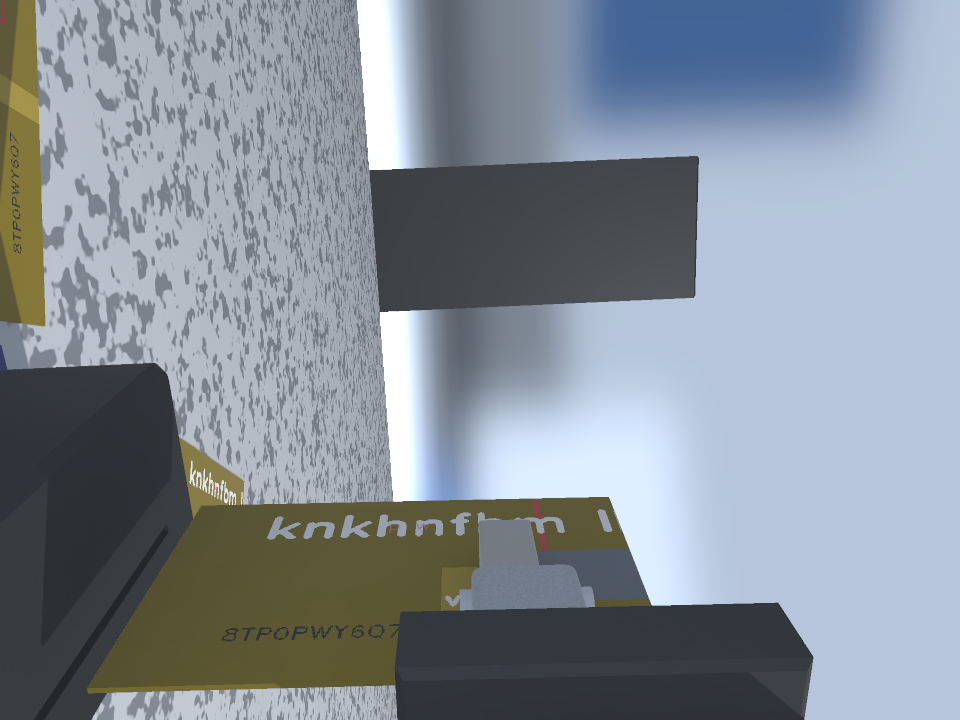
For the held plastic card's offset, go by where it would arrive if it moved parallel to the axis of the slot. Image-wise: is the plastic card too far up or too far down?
Too far up
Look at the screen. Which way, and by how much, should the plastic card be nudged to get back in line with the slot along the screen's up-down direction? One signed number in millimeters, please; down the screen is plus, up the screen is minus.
+4 mm
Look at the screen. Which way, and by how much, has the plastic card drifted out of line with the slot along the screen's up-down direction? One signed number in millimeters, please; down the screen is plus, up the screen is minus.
-4 mm
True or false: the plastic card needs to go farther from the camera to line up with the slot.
False
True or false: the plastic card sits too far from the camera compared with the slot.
True
